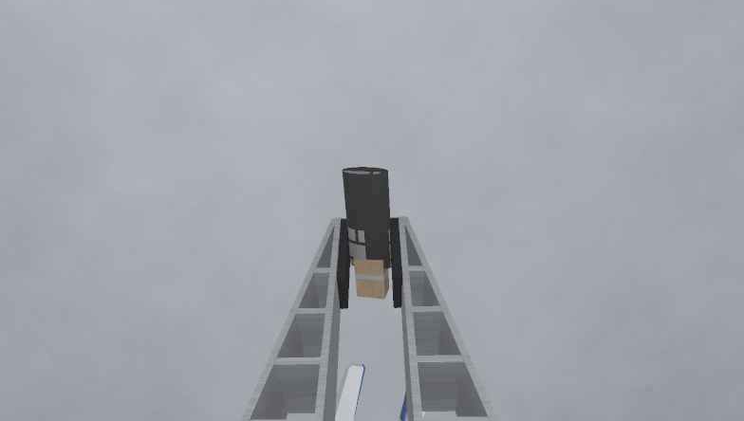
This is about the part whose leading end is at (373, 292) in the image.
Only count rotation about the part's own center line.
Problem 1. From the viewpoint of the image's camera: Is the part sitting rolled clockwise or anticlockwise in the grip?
clockwise

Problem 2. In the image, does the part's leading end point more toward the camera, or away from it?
away

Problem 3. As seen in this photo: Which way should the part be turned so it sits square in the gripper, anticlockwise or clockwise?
anticlockwise
